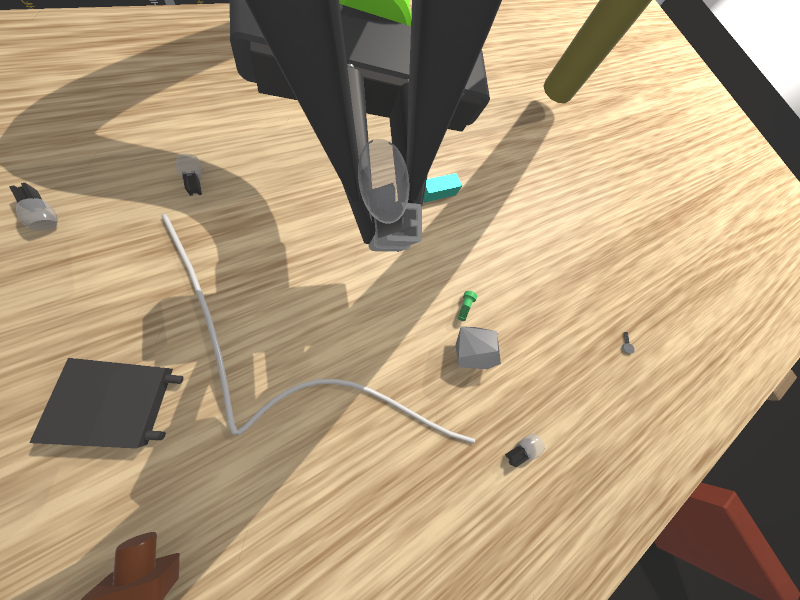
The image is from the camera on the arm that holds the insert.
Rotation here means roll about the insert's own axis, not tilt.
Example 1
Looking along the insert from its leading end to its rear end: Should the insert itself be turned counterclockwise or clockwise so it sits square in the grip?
Counterclockwise
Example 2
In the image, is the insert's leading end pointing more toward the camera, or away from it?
Away
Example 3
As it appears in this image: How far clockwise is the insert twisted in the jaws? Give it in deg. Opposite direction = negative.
-17.9
